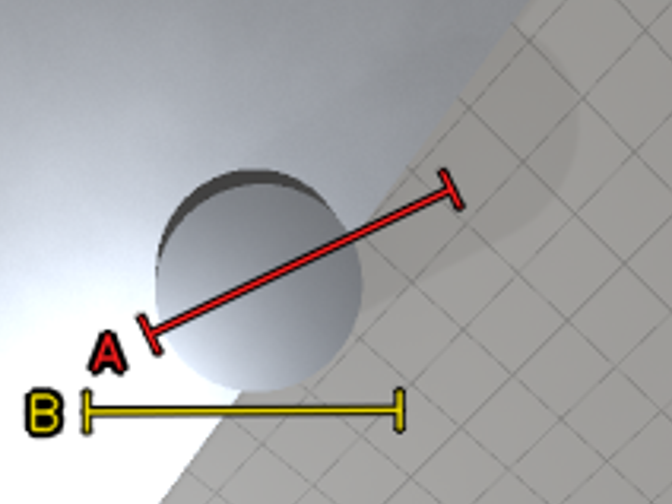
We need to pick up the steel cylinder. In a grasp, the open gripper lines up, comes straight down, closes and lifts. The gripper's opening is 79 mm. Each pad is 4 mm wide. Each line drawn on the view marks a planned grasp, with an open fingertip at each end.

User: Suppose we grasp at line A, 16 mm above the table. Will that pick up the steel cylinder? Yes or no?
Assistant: Yes
